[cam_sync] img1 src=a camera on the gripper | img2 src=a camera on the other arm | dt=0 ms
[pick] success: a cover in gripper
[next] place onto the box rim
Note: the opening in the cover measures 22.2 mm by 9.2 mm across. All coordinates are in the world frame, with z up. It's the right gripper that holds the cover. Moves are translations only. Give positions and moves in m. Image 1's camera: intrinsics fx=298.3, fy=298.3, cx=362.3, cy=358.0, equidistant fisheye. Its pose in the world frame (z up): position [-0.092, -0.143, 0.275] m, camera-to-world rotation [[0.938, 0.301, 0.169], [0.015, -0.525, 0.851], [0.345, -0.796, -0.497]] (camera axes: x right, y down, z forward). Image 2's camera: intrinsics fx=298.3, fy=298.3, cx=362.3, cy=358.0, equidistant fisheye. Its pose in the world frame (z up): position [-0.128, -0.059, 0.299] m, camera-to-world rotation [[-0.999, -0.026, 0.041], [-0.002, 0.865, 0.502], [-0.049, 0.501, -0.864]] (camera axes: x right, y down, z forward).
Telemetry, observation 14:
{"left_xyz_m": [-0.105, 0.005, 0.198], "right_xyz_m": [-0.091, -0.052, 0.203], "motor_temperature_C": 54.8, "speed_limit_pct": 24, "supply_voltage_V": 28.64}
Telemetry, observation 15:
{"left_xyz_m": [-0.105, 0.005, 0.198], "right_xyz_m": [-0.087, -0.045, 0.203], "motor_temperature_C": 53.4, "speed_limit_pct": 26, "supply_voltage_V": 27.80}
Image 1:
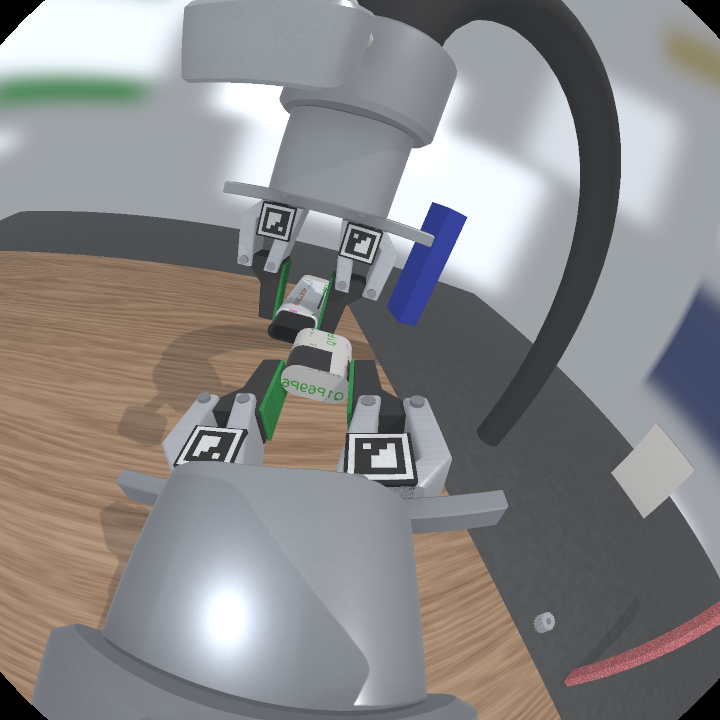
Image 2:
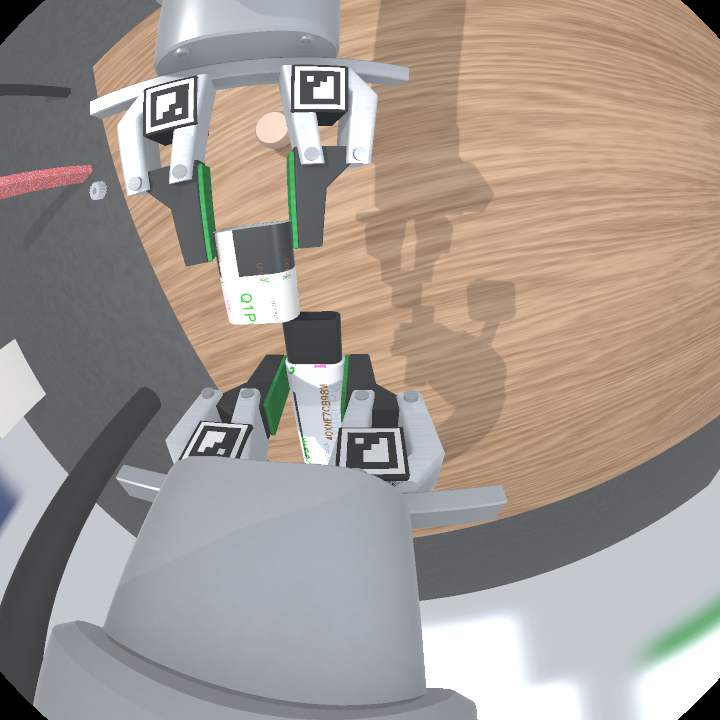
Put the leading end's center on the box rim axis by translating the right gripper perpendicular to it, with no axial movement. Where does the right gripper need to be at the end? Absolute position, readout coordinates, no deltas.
[-0.104, -0.045, 0.202]

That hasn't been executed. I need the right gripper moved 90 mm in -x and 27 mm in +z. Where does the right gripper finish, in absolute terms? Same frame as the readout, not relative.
[-0.177, -0.045, 0.230]
